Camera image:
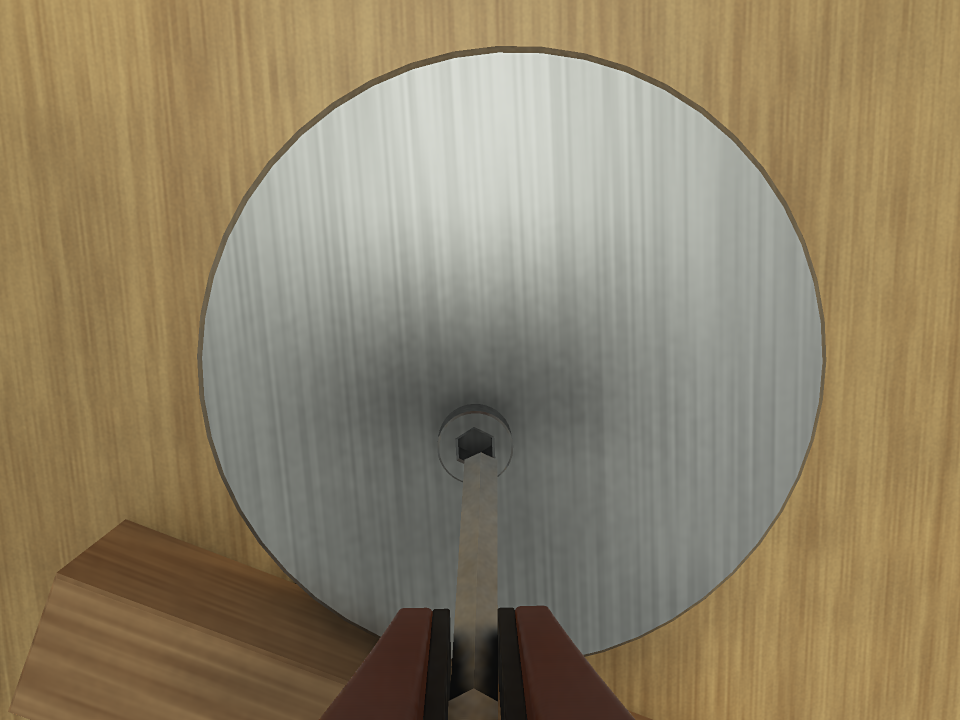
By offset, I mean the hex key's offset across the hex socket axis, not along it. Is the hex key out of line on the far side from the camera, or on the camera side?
On the far side from the camera, 0.9 mm.

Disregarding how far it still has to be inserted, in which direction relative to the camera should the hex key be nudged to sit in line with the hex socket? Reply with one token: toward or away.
toward

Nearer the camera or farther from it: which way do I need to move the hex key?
Nearer the camera.

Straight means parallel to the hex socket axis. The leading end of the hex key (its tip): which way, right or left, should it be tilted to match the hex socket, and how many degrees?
Left, 3°

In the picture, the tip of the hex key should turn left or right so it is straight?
left

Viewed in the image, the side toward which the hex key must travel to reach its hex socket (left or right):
Left

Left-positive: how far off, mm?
-0.9 mm

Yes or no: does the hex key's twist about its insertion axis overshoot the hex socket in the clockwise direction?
Yes

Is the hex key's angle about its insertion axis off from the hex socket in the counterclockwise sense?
No.

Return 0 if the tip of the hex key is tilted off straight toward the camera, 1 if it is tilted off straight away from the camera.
0

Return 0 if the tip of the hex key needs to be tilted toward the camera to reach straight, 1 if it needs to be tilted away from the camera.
1

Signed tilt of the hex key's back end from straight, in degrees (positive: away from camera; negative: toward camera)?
+22°
